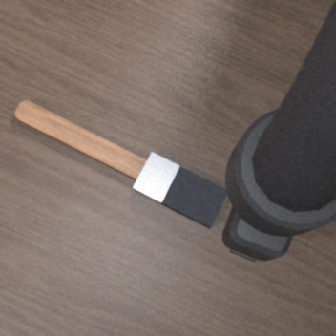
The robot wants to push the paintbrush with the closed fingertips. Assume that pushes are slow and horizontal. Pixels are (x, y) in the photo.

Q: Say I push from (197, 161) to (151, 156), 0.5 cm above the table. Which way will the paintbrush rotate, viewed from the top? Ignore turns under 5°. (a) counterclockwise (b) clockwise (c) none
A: c
